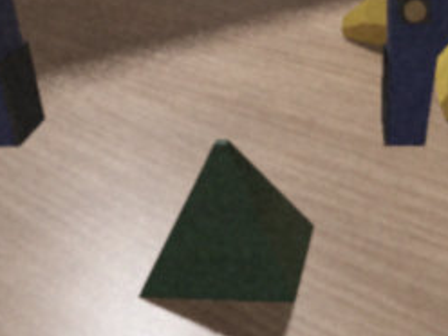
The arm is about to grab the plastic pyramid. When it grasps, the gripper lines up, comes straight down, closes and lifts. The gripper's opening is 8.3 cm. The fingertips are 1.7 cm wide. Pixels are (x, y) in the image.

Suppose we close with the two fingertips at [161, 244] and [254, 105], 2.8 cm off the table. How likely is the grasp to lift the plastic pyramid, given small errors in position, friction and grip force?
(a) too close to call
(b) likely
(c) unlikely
a
